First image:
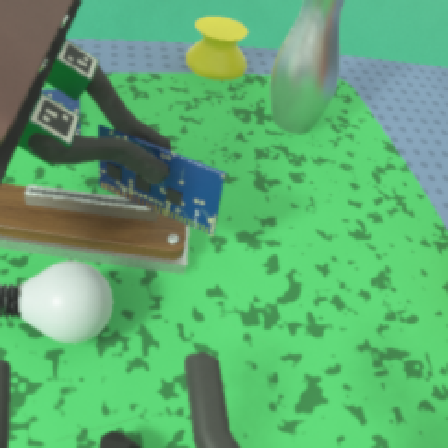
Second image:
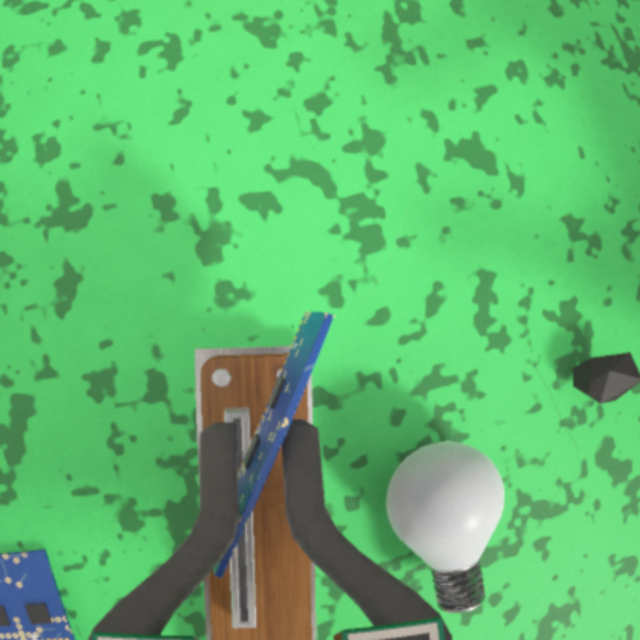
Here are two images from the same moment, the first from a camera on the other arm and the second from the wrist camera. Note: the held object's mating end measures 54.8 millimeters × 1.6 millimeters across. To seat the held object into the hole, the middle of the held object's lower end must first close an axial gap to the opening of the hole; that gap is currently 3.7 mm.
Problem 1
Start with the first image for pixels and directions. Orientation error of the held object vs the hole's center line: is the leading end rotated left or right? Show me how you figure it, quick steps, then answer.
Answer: Leading end at (154,209)
30 mm back along its center line: (158,155)
If it were straight, that would be at (162,154)
The difference has a component of 3.4 px left
At about 2.6 px/mm, that's 3.4 / 2.6 = 1.3 mm
Its tail end leans asin(1.3 / 30) = 2° that way, so its leading end points right
Answer: right
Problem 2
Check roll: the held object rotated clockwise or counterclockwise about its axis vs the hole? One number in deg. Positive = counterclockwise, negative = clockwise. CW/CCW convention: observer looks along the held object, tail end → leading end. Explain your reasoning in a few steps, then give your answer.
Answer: Across its leading end, its midline runs from (101,186) to (211,234)
Matched to the hole, that would run from (92,203) to (217,215)
So it's rolled about 24° clockwise
Answer: -24
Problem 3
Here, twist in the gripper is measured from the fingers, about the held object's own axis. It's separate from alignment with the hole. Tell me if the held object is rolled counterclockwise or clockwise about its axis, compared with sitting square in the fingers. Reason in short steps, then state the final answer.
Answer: Across its leading end, its midline runs from (101,186) to (211,234)
Square in the fingers, that would run from (92,203) to (217,215)
So it's rolled about 24° clockwise
Answer: clockwise
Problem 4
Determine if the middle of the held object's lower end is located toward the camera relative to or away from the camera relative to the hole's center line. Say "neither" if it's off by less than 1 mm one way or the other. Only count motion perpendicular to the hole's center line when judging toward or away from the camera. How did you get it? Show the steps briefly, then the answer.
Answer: The first image: leading end at (154,209), hole at (91,197)
The second image: leading end at (264,419), hole at (240,526)
Let g be the gap along the axis, d the offset away from the first image's camera, and s the offset to the right in the first image
s ≈ 27.4 mm
In the first image it looks -4.6 mm out along the axis: 0.72 g + 0.69 d - 0.06 s = -4.6
In the second image it looks 5.2 mm across the axis (right is positive): -0.99 d - 0.11 s = 5.2
Solving: g = 3.8 mm, d = -8.3 mm
Answer: toward
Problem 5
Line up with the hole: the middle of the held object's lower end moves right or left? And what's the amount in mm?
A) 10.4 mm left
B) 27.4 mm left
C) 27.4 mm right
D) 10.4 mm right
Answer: B
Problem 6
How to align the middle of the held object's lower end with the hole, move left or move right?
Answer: left
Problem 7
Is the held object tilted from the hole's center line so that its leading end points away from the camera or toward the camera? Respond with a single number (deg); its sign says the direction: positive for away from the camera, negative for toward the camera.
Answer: 1
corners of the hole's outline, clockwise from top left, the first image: (31,187), (154,203), (153,207), (30,190)
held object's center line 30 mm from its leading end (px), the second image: (272,448)
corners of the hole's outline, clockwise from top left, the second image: (232,420), (241,419), (248,621), (240,621)
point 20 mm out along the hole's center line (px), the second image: (240,554)
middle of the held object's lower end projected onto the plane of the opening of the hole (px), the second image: (263,417)
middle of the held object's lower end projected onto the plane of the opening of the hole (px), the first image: (153,215)
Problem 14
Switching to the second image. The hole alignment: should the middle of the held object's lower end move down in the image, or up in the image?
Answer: down
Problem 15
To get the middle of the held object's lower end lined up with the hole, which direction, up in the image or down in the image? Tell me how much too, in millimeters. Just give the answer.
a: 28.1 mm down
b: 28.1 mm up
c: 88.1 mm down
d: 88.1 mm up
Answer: a
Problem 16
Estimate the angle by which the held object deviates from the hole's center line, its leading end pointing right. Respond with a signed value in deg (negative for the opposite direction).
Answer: -1
